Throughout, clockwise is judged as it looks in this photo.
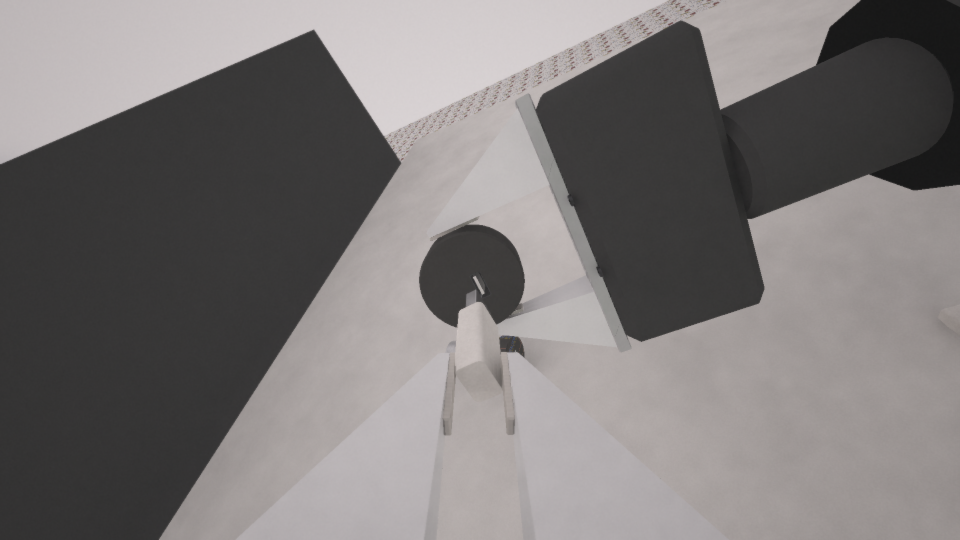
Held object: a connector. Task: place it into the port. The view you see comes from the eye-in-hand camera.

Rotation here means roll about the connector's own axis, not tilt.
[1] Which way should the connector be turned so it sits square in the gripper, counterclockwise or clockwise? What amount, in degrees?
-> clockwise, 28°
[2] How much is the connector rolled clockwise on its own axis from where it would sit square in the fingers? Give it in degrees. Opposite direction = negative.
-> -28
